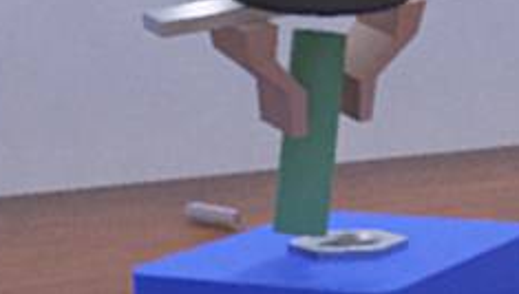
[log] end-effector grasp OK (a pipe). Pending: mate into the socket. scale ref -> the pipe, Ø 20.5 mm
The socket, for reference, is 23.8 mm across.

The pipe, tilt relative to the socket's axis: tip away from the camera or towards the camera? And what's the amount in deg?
towards, 7°

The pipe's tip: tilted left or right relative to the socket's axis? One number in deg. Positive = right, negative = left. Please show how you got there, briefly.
Tip at (299, 234)
50 mm back along its center line: (313, 99)
If it were straight, that would be at (294, 99)
The difference has a component of 18.4 px right
At about 2.74 px/mm, that's 18.4 / 2.74 = 6.7 mm
Its back end leans asin(6.7 / 50) = 8° that way, so its tip points left
So: -8

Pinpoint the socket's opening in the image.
(348, 240)

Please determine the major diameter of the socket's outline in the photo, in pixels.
63 px

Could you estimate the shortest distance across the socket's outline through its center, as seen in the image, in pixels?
12 px

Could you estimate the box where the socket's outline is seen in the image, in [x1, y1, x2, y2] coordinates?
[316, 234, 379, 246]

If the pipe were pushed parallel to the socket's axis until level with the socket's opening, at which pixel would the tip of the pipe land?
(300, 247)

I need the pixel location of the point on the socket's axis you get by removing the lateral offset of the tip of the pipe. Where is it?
(347, 227)

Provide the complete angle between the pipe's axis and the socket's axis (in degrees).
10°
